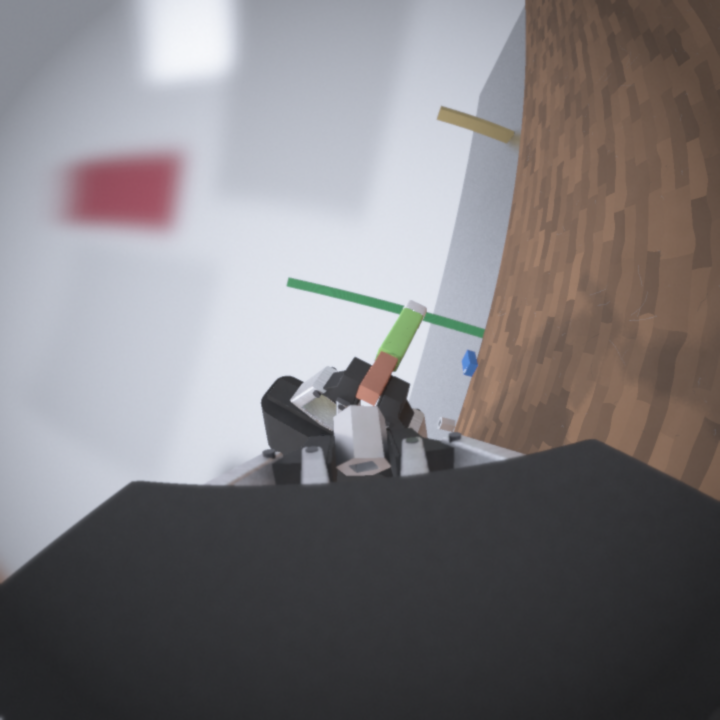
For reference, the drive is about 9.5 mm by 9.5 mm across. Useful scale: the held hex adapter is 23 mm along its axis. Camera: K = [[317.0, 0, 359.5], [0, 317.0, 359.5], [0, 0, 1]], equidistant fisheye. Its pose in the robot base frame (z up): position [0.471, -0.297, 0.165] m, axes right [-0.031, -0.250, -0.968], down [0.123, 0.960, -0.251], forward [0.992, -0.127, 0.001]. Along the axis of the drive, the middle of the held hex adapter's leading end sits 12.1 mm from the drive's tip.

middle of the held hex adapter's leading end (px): (359, 417)
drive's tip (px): (367, 395)
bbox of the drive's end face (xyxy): [355, 384, 379, 406]
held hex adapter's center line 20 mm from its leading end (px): (363, 461)
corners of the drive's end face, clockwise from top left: (360, 384), (379, 394), (374, 406), (355, 397)
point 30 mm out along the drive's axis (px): (336, 448)
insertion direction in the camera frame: [0.41, -0.62, 0.67]
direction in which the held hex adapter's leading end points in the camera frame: [-0.08, -0.76, 0.64]
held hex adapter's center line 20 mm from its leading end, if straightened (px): (338, 454)
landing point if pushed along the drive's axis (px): (370, 397)
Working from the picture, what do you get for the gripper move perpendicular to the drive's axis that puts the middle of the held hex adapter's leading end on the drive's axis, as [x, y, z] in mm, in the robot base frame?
[0.3, -0.3, 1.6]
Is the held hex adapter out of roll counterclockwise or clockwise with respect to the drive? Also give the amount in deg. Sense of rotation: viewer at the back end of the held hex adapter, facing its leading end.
counterclockwise, 30 deg
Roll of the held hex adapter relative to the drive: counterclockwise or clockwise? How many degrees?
counterclockwise, 30 deg
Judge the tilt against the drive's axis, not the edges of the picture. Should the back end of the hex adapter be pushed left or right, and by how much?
Left, 30°
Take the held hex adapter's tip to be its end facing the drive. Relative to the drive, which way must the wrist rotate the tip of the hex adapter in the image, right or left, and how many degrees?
Right, 30 degrees
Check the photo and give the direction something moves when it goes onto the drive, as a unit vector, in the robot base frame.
[0.57, -0.78, -0.24]
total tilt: 30 deg
